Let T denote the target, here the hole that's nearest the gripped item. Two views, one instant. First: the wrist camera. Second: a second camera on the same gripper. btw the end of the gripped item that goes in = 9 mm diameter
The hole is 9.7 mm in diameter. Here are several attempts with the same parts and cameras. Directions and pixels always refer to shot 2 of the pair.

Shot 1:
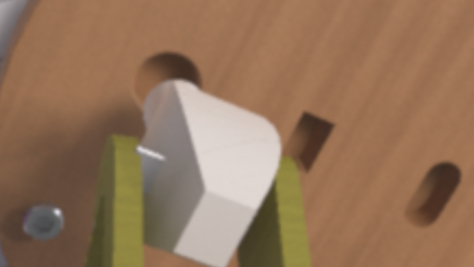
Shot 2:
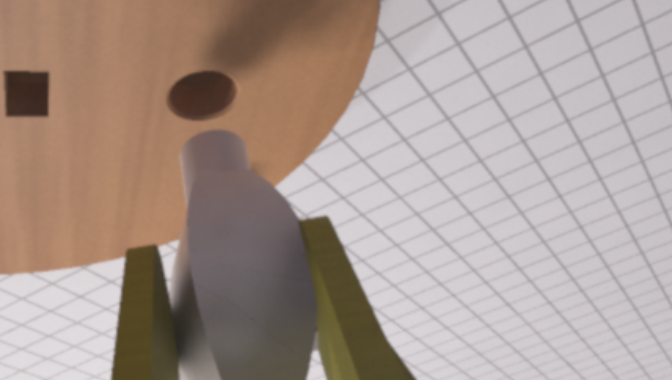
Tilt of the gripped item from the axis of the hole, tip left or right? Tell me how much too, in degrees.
0°
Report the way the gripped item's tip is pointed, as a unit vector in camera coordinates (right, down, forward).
[-0.14, -0.75, 0.64]

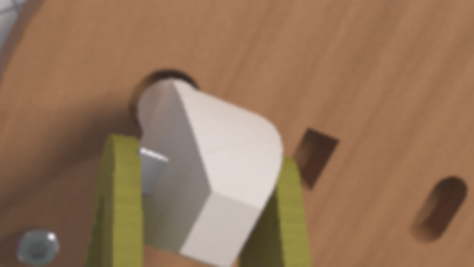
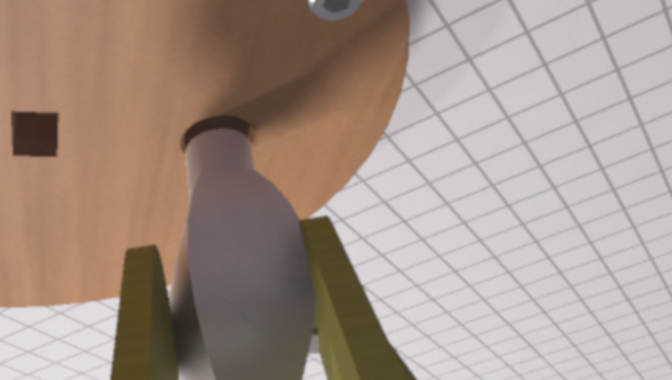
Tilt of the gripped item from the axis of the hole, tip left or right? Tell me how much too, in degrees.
0°
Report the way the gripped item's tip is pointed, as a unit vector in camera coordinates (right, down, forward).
[-0.10, -0.76, 0.64]

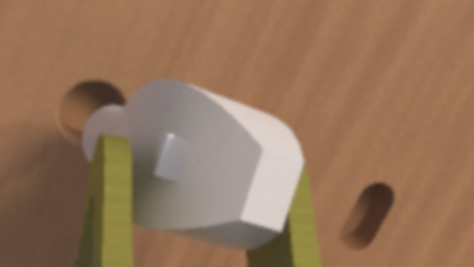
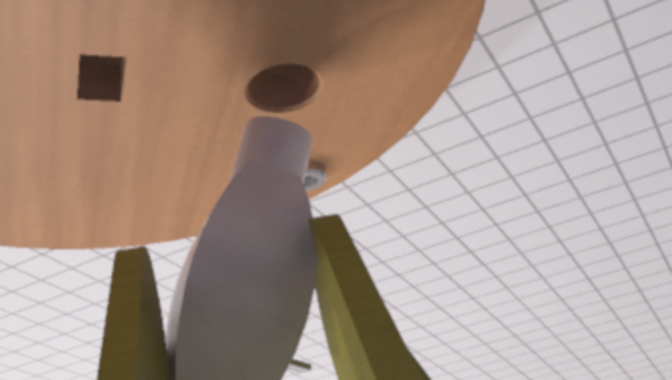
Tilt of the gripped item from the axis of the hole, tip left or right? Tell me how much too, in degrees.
21° right
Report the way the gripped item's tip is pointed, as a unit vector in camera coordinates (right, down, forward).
[0.26, -0.89, 0.38]

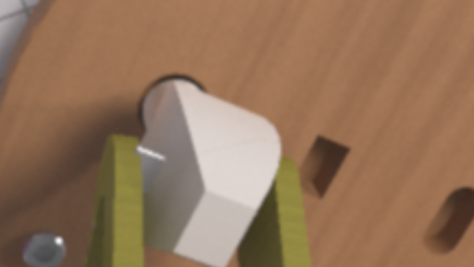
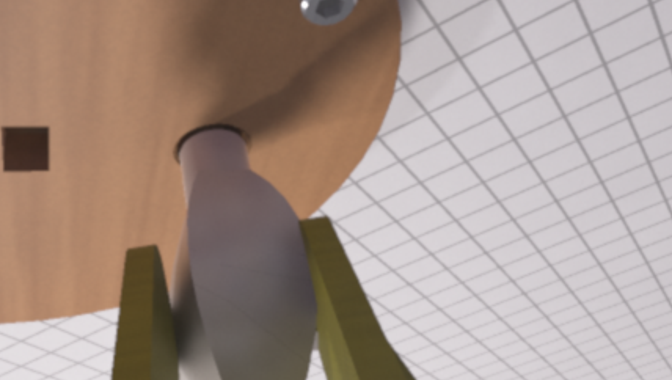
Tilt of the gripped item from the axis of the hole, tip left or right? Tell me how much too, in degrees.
0°
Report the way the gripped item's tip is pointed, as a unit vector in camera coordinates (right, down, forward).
[-0.14, -0.75, 0.64]
